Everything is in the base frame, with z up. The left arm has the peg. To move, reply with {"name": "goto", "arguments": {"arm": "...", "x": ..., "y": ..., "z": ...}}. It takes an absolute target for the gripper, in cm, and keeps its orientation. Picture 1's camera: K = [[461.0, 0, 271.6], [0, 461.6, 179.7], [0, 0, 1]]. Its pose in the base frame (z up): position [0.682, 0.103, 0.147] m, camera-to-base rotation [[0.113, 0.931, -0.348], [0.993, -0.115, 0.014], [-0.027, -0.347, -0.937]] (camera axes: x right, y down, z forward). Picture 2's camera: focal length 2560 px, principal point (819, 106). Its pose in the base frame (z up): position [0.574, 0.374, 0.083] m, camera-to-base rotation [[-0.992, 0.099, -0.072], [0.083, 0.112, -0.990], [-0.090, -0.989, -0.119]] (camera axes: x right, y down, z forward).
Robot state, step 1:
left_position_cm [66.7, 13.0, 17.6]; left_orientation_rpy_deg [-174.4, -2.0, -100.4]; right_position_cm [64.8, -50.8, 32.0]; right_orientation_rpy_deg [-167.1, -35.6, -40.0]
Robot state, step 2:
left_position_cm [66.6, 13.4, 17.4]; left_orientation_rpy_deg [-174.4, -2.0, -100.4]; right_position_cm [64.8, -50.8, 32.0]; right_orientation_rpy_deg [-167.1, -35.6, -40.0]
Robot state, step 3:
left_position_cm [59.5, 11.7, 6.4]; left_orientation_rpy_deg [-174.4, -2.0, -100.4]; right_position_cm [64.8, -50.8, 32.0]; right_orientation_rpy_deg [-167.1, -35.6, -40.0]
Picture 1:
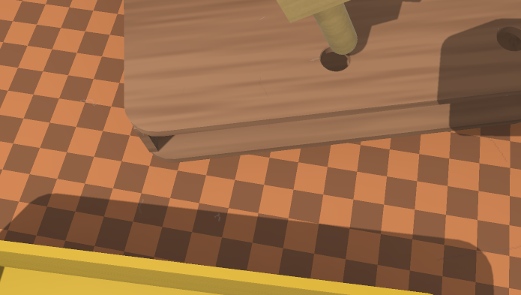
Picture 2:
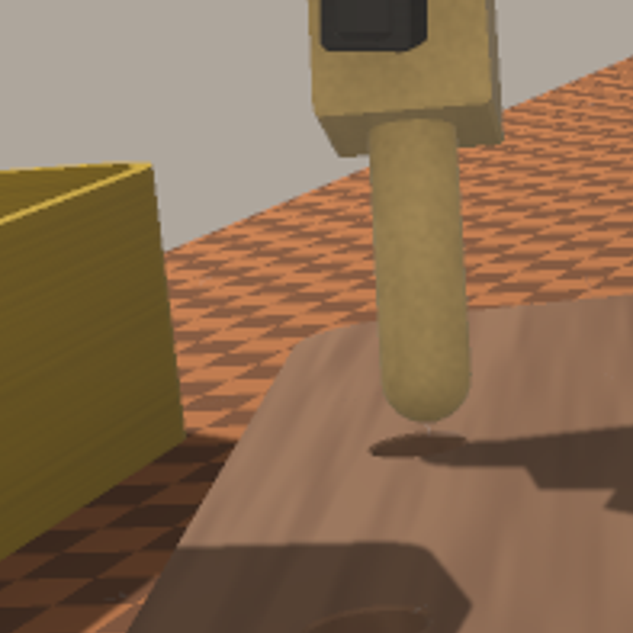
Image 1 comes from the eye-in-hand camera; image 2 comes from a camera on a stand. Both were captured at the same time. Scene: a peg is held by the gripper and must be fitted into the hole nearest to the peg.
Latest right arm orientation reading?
[-167.1, -35.6, -40.0]
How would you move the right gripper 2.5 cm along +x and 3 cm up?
{"name": "goto", "arguments": {"arm": "right", "x": 67.3, "y": -50.8, "z": 35.0}}
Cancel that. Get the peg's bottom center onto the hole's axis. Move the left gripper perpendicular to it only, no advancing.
{"name": "goto", "arguments": {"arm": "left", "x": 59.6, "y": 11.4, "z": 6.4}}
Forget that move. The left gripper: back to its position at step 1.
{"name": "goto", "arguments": {"arm": "left", "x": 66.7, "y": 13.0, "z": 17.6}}
